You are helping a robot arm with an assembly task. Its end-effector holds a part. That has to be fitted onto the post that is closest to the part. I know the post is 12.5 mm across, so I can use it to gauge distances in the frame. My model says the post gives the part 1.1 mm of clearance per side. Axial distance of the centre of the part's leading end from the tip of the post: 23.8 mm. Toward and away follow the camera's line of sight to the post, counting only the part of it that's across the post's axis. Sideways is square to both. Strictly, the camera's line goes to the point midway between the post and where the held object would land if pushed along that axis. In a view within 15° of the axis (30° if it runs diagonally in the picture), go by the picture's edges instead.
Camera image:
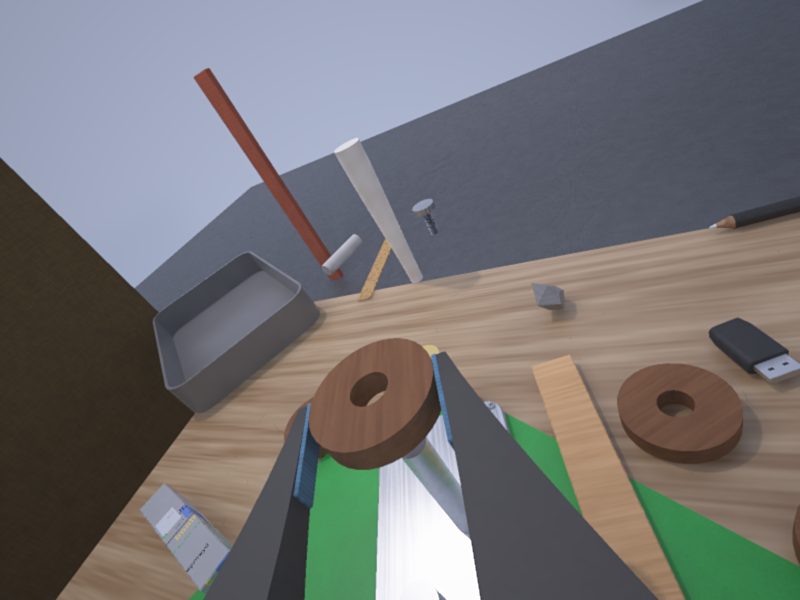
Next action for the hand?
It's lined up and straight, so guide it straight on.
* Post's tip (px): (411, 443)
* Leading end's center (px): (382, 407)
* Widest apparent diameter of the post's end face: 33 px
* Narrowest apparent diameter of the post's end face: 25 px
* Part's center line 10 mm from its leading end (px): (369, 389)
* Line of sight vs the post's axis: 41°
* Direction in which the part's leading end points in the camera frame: [0.43, 0.74, 0.53]
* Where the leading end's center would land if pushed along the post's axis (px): (410, 444)
